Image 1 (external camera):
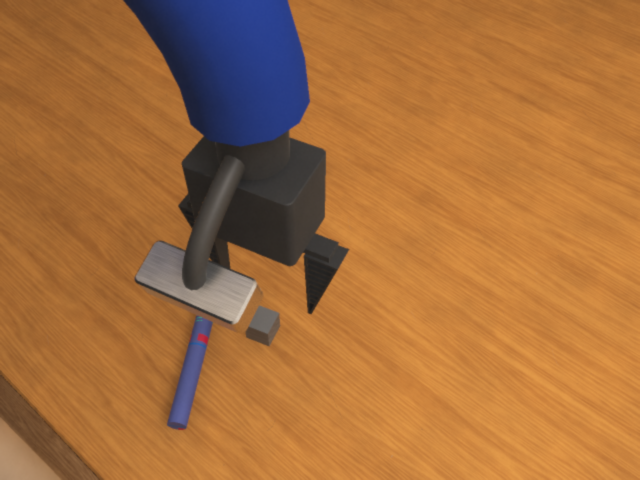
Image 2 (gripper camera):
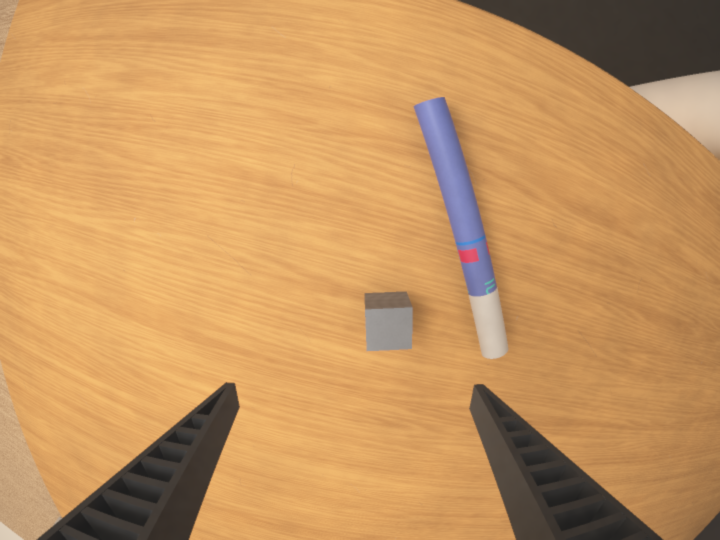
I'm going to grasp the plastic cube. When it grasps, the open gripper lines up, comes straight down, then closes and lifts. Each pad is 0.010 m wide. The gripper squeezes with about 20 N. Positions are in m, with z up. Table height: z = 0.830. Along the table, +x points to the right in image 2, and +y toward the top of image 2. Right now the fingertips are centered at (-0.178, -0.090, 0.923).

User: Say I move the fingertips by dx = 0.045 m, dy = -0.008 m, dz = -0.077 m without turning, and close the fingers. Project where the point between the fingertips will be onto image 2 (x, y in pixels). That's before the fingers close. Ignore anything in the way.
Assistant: (443, 318)

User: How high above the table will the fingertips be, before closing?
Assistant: 0.015 m

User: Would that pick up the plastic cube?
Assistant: No.

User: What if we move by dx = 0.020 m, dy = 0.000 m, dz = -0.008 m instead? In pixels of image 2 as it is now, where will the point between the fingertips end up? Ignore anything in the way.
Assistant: (415, 385)

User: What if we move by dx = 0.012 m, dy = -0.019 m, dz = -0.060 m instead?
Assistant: (381, 355)
